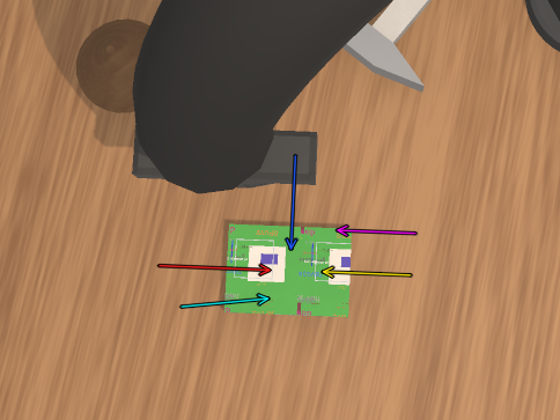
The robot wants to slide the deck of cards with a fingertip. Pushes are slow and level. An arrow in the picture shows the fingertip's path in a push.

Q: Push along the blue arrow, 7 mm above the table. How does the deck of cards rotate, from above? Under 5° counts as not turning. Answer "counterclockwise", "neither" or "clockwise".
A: neither
